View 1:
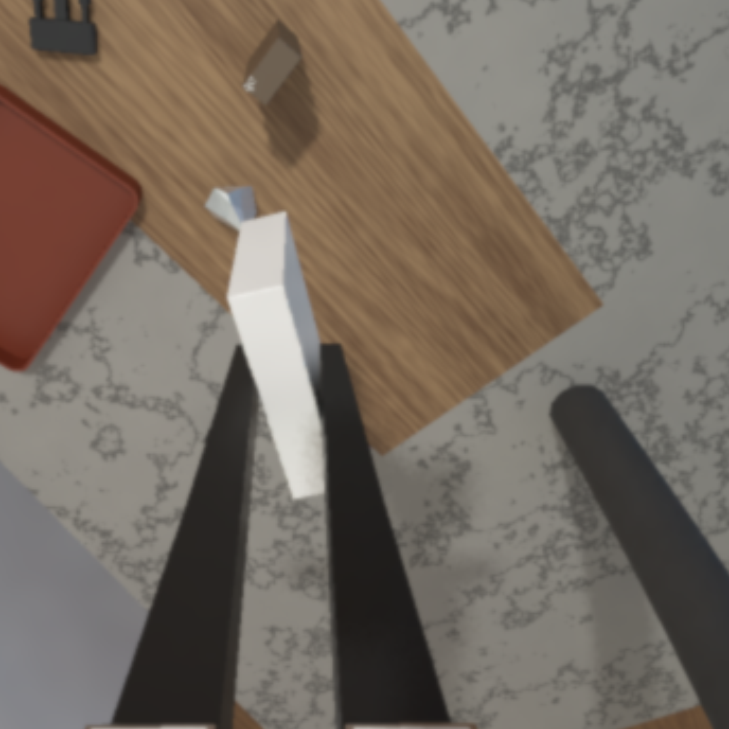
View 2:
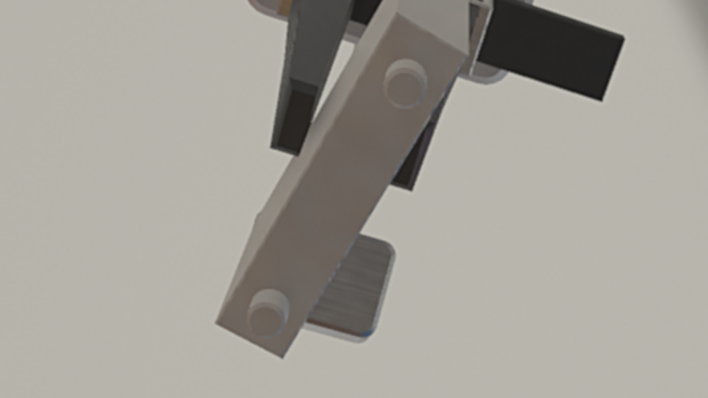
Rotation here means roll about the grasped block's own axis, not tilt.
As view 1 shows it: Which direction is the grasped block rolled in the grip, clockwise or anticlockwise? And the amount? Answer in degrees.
13° anticlockwise

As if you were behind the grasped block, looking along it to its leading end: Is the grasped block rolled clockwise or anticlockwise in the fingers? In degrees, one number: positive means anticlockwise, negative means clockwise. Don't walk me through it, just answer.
13

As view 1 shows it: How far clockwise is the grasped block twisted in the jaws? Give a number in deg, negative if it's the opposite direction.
-13

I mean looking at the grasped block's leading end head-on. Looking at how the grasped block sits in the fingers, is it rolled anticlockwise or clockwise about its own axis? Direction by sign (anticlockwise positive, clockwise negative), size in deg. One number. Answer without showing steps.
-13

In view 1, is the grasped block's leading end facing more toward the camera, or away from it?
Away
